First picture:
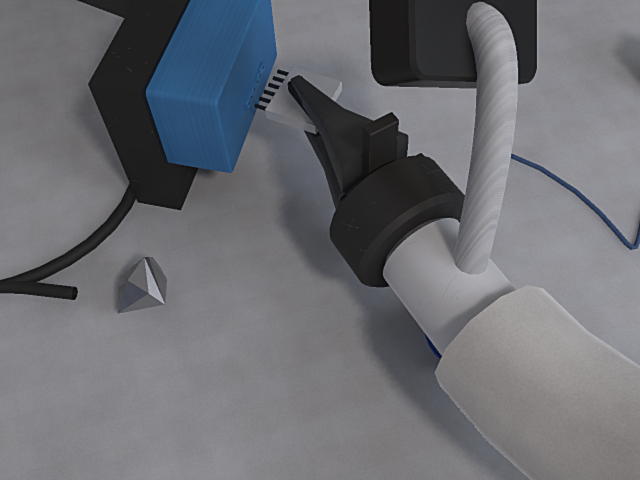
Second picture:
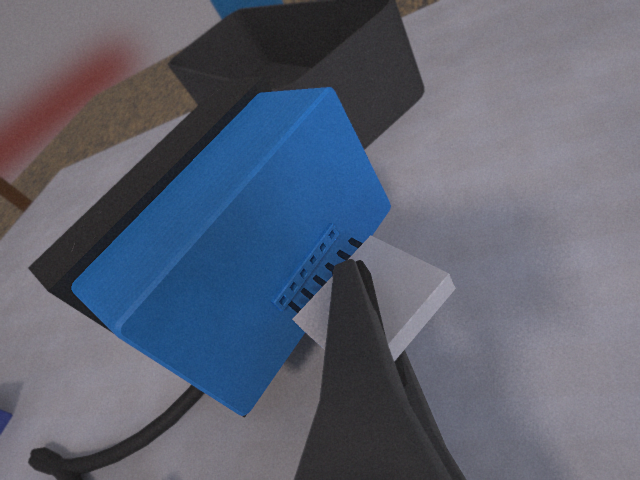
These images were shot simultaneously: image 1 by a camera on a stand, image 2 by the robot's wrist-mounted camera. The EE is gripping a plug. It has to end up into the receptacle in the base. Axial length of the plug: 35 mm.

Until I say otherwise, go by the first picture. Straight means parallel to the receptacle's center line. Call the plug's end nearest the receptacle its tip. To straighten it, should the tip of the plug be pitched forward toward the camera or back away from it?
The tip should be pitched forward toward the camera.
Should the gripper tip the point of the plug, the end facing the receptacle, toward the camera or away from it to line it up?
Toward the camera
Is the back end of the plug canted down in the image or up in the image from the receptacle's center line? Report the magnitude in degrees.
down, 8°
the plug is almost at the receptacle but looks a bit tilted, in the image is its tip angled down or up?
its tip is angled up.
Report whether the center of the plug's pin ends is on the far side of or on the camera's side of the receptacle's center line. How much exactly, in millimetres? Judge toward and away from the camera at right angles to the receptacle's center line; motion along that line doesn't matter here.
camera's side, 0.1 mm
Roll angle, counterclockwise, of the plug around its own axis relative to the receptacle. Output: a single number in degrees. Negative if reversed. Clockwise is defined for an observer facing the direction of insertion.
0
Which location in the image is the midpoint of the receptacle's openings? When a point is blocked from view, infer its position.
[256, 86]
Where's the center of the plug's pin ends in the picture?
[266, 88]
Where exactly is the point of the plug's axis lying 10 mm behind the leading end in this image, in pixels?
[284, 93]
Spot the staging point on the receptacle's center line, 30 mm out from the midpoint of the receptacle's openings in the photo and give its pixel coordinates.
[313, 94]
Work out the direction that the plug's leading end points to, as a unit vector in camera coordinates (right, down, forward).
[-0.91, -0.33, 0.26]
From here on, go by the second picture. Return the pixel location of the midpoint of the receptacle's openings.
[309, 266]
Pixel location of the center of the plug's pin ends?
[321, 271]
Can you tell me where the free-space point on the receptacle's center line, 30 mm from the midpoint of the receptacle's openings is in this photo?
[391, 295]
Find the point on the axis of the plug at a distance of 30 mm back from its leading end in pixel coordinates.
[394, 321]
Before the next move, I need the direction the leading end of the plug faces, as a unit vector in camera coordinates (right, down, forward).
[-0.57, -0.33, 0.75]
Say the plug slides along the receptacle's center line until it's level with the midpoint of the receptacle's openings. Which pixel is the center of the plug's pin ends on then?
[308, 267]
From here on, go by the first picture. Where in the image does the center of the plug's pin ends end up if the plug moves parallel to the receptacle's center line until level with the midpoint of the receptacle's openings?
[256, 86]
